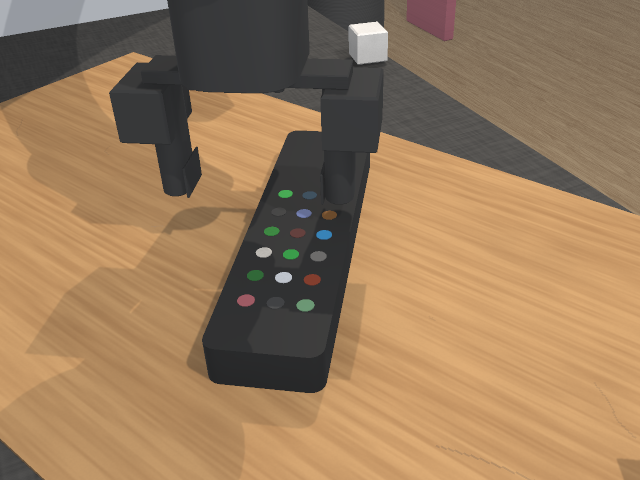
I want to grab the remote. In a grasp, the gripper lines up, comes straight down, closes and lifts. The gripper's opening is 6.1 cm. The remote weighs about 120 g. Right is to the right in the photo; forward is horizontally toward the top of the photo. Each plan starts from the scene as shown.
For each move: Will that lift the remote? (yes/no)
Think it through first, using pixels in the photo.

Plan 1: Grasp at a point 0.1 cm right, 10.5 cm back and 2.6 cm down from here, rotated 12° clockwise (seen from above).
Open fingertips: [173, 381] and [324, 422]
Their height above the table: 0.3 cm
Way in: clear.
The fingers overlap it by 1.5 cm from their tips.
They only catch its edge, so the first finger pushes it aside.
Answer: no

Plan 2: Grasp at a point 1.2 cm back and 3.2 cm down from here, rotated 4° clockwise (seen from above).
Open fingertips: [202, 254] and [325, 267]
Their height above the table: -0.3 cm
Way in: a finger hits the remote at [348, 239].
Answer: no
